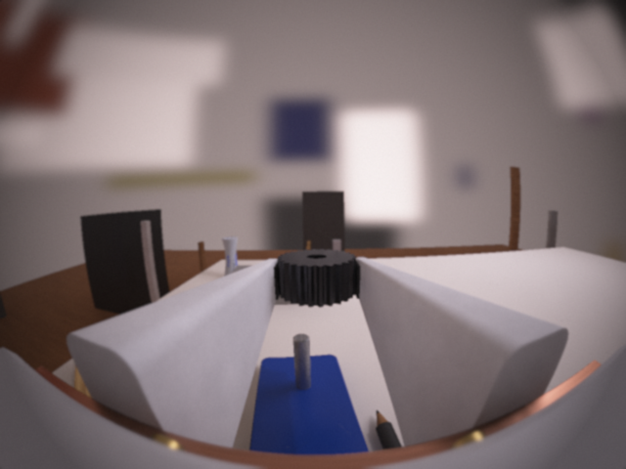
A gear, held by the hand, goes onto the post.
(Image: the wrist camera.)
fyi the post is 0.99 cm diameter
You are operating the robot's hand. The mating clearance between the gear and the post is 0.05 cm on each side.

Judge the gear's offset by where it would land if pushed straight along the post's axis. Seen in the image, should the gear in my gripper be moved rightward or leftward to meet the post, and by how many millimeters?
Leftward, 10 mm
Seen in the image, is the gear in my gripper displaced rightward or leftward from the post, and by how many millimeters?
Rightward, 10 mm
